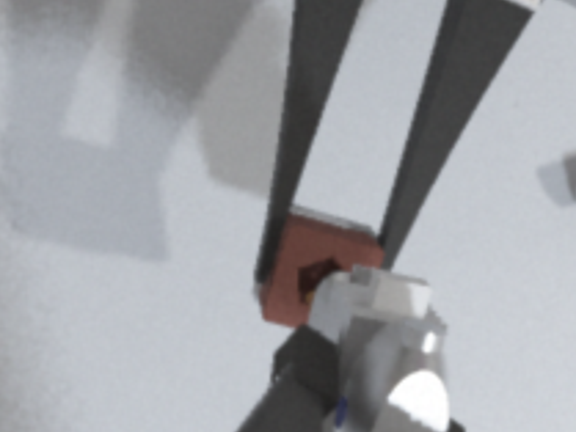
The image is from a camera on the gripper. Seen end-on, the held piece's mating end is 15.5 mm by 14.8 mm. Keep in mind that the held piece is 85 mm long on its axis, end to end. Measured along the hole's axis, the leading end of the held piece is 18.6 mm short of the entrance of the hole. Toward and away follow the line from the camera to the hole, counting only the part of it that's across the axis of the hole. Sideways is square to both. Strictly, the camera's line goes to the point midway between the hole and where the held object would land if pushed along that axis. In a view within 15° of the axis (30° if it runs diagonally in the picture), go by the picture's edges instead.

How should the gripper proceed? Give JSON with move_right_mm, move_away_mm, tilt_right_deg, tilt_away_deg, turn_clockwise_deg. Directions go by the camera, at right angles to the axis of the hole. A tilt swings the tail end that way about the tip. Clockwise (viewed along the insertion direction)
{"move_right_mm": -0.2, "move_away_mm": -0.2, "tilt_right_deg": -1, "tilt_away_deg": 1, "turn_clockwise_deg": 3}
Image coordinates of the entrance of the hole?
(322, 285)
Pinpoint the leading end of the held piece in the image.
(332, 307)
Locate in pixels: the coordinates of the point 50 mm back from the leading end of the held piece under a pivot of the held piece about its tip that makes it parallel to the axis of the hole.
(365, 383)
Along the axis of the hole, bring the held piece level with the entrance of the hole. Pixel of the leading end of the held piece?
(323, 286)
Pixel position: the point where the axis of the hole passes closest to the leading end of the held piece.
(331, 306)
